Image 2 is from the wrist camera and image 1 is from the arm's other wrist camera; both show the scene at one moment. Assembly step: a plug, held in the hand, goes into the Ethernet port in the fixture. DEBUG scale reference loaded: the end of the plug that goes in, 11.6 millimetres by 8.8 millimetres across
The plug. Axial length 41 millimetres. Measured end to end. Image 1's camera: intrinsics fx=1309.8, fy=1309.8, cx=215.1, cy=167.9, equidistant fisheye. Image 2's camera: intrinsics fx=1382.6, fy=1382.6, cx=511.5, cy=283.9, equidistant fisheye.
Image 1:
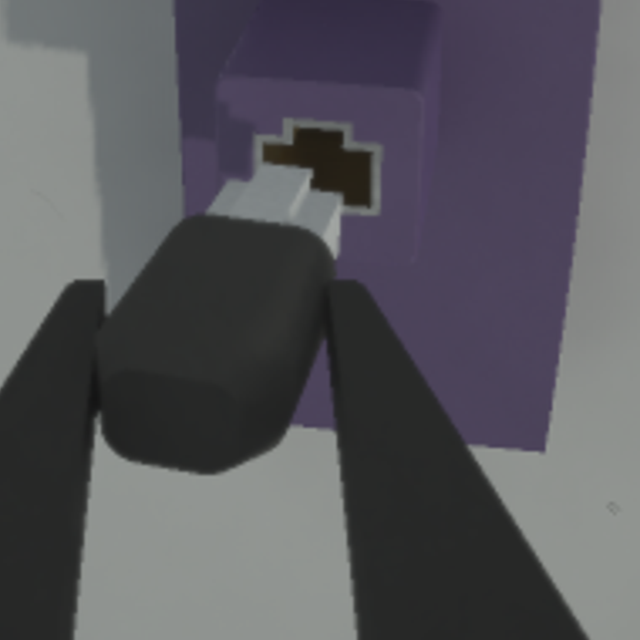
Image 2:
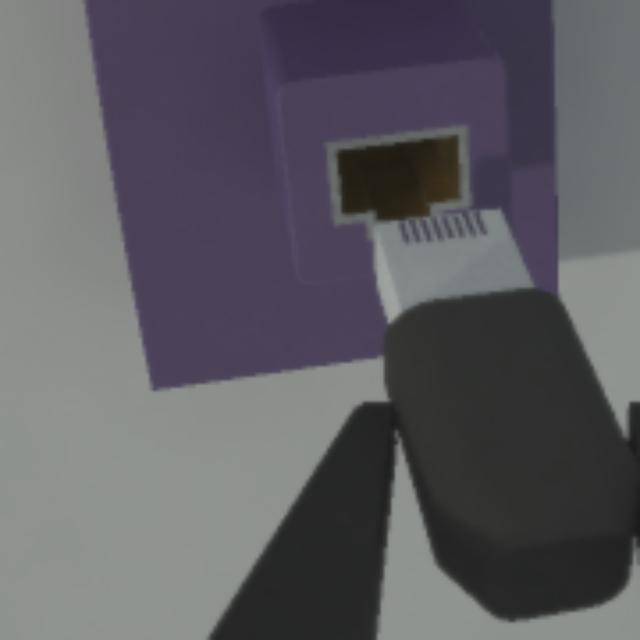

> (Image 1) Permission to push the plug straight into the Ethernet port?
Not yet. Tilt the plug's back end 3° to the right and 8° away from the viewer, pivoting on its leading end. Shift the plug 1.8 mm to the right and 1.3 mm away from the viewer. Then push it straight in.

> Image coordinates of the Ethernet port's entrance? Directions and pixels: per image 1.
(317, 175)

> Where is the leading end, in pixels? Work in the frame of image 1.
(284, 216)

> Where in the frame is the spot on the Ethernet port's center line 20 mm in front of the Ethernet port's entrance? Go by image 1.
(282, 275)

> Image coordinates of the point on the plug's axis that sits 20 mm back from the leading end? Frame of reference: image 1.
(237, 301)

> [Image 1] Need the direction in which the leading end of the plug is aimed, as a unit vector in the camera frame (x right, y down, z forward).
[0.25, -0.34, 0.91]

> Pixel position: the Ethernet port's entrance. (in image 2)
(399, 175)

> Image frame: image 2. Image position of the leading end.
(437, 243)

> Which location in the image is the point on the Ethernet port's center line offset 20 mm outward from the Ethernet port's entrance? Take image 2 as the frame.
(436, 268)

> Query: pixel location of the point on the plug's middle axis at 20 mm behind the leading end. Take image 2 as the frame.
(488, 385)

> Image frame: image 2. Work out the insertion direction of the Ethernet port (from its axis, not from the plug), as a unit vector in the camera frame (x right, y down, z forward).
[-0.23, -0.47, 0.85]

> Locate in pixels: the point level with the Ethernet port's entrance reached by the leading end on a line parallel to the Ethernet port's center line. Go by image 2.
(414, 189)

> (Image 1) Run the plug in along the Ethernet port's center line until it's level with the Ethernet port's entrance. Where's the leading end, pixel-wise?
(304, 159)

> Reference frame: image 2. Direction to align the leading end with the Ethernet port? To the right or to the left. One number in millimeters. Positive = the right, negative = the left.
-0.8
